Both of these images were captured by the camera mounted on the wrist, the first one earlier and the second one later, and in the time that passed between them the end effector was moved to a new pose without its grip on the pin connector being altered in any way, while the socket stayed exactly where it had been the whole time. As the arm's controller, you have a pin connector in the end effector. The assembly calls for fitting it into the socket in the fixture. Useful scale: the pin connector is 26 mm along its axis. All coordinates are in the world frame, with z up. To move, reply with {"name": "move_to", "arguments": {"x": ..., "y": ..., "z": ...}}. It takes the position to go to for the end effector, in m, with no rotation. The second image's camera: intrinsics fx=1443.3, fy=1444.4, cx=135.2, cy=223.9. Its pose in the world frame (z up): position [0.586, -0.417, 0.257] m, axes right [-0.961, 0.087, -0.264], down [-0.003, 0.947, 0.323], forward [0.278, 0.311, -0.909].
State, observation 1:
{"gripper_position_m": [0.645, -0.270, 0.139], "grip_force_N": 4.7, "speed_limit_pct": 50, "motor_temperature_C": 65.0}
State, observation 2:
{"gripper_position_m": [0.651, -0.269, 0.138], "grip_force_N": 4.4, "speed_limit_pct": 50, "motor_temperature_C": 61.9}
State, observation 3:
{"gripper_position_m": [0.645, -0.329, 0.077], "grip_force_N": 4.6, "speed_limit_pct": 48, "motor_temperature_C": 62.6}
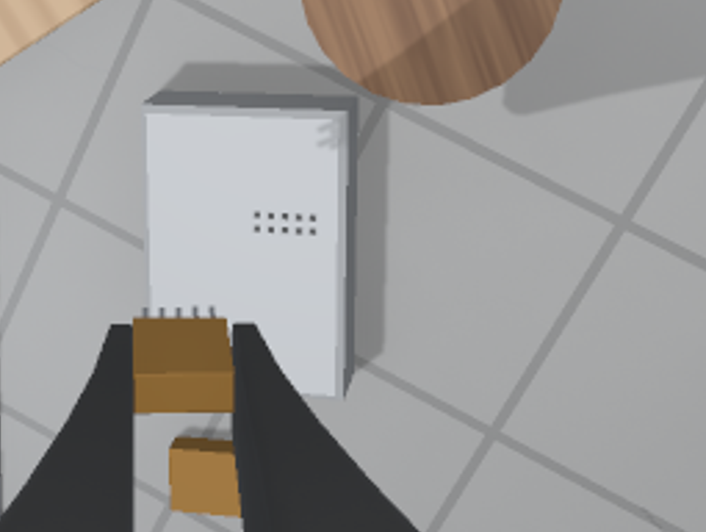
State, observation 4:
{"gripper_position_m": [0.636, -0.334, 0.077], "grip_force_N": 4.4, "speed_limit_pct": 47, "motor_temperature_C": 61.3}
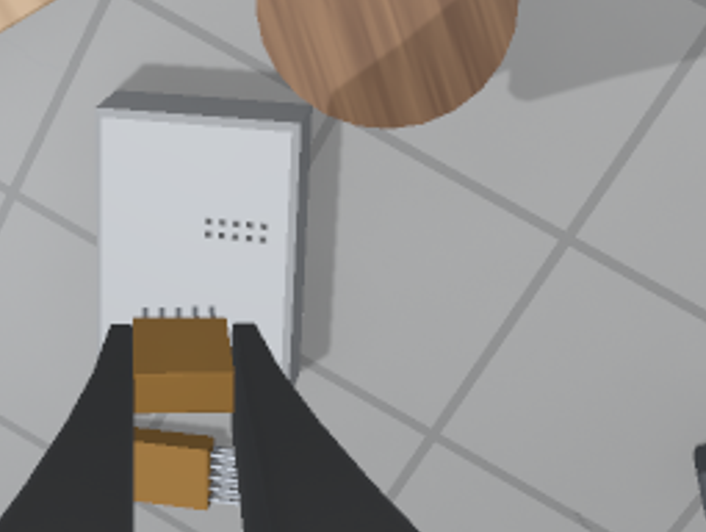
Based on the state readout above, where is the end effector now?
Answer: [0.636, -0.334, 0.077]
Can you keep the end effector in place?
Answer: {"name": "move_to", "arguments": {"x": 0.636, "y": -0.334, "z": 0.077}}
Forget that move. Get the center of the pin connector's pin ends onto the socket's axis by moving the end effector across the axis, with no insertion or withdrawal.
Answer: {"name": "move_to", "arguments": {"x": 0.636, "y": -0.333, "z": 0.077}}
